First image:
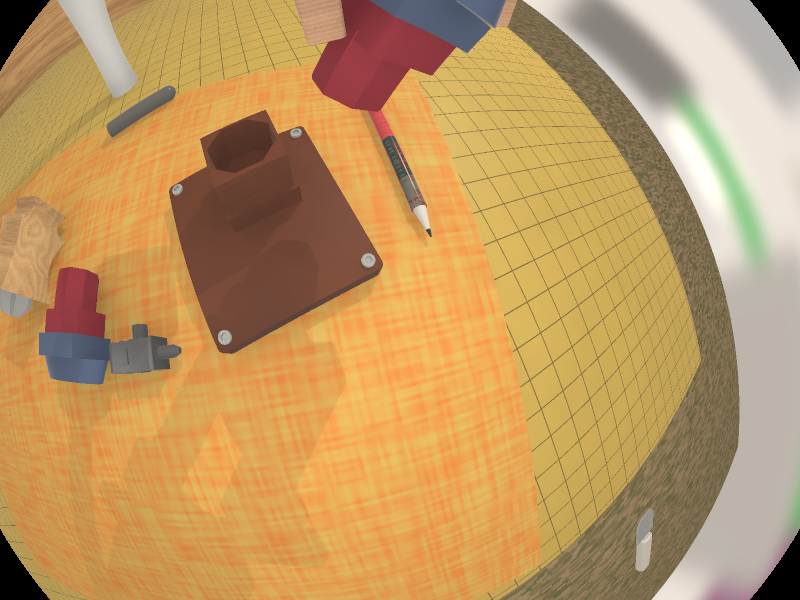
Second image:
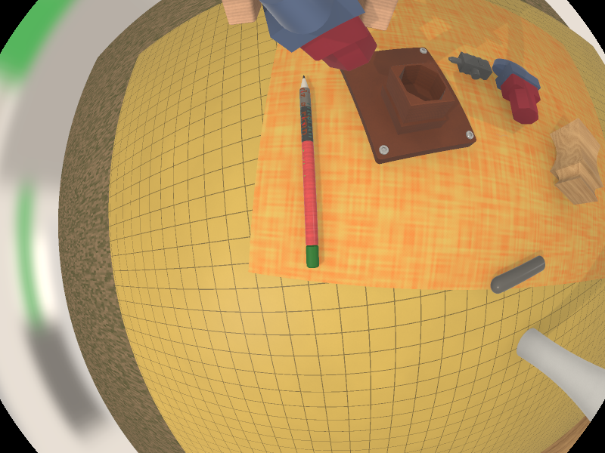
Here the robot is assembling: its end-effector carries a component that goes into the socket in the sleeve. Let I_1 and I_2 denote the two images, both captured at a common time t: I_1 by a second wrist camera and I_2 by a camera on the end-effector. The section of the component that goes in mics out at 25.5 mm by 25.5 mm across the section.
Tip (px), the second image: (350, 50)
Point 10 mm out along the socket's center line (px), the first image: (233, 126)
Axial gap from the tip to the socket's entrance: 19.4 mm
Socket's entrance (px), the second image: (423, 81)
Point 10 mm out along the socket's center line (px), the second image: (427, 70)
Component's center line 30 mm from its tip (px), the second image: (317, 11)
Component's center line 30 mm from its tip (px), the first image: (396, 16)

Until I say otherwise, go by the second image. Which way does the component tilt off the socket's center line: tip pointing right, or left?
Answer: Right

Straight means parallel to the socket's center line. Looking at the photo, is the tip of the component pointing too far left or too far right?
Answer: It's pointing too far right.
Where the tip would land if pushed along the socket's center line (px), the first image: (345, 128)
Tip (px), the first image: (349, 90)

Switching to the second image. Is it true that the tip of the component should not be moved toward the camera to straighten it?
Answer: No

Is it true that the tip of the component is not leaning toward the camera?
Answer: Yes
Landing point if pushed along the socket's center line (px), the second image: (352, 74)
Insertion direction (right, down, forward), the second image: [0.22, 0.02, 0.98]
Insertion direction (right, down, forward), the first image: [-0.21, 0.20, 0.96]
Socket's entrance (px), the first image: (240, 144)

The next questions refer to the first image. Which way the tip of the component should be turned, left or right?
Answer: It should be turned to the right.

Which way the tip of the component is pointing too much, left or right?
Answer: It points too much to the left.

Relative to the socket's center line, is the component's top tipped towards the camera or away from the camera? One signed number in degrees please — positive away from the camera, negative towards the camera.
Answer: 7
